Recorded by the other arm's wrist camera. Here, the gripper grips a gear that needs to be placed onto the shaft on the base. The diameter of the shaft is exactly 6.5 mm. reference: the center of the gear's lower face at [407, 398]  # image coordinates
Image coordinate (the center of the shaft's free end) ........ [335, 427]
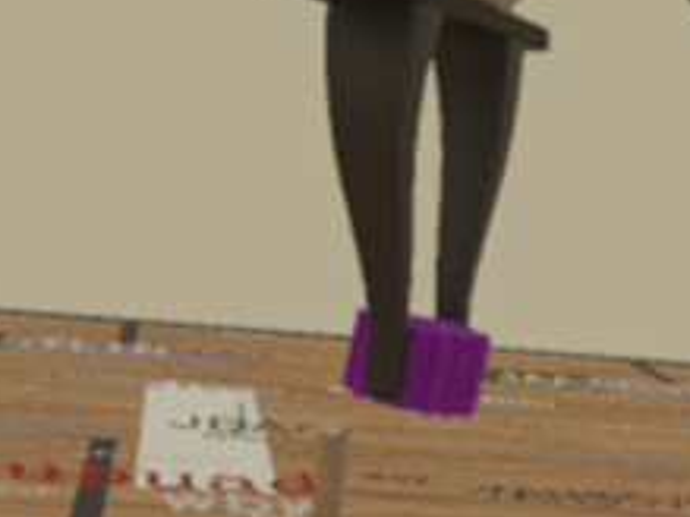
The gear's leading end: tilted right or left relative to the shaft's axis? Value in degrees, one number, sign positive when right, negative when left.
-6
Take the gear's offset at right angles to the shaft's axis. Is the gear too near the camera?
No
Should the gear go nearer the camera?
Yes
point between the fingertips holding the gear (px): [419, 384]
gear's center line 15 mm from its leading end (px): [421, 337]
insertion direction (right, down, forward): [-0.11, 0.98, 0.19]
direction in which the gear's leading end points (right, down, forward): [-0.21, 0.97, 0.14]
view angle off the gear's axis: 80°
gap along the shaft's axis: 2.2 mm
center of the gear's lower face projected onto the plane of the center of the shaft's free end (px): [406, 407]
